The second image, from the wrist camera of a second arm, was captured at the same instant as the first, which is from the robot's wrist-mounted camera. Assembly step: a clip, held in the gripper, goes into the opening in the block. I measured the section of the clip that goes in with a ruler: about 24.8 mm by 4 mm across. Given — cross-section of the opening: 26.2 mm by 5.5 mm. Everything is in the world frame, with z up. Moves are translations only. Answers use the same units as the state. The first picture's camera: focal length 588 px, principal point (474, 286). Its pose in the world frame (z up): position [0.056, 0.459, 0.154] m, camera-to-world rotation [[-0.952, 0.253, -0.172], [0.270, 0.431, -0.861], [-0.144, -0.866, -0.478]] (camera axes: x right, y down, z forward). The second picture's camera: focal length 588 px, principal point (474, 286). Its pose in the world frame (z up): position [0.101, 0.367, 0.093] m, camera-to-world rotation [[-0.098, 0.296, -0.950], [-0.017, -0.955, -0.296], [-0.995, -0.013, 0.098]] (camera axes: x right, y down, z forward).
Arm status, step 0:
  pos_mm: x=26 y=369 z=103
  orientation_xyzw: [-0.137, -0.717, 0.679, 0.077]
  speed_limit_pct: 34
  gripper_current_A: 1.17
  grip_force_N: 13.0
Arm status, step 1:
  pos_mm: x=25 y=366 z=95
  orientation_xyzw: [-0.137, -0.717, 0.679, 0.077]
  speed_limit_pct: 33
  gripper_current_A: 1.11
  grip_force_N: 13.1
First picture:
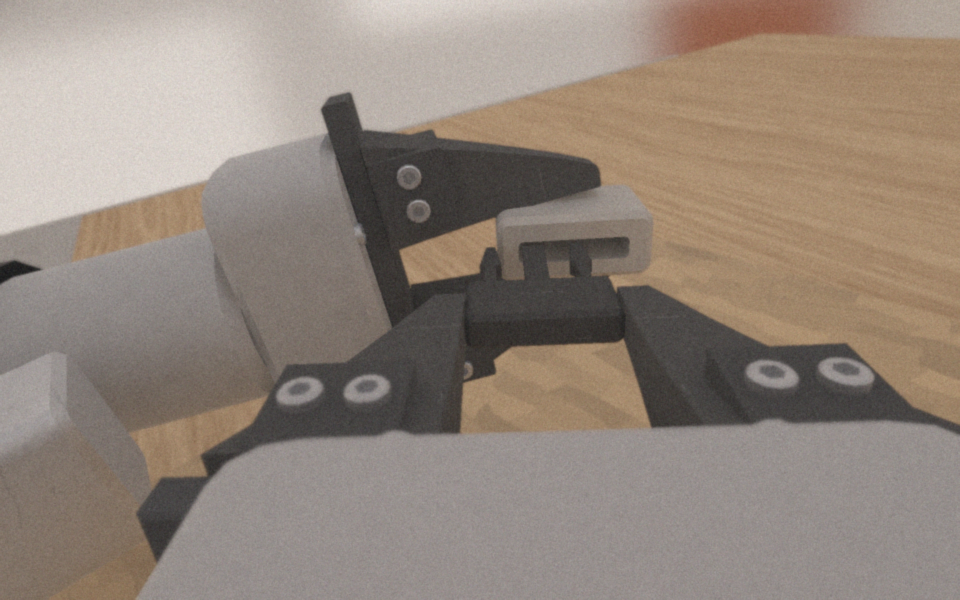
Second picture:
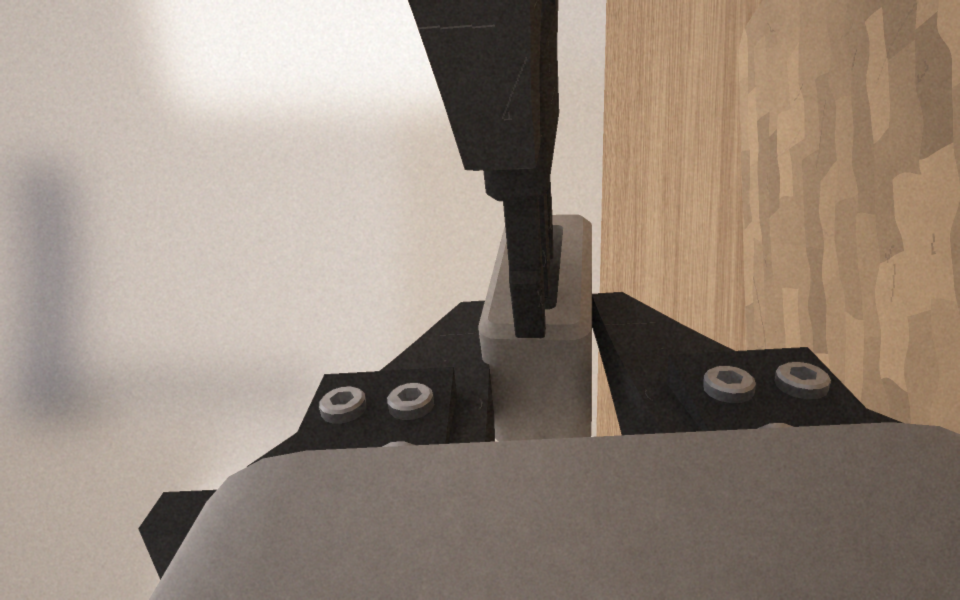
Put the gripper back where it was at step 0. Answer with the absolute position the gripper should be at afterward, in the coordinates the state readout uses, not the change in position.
x=26 y=369 z=103
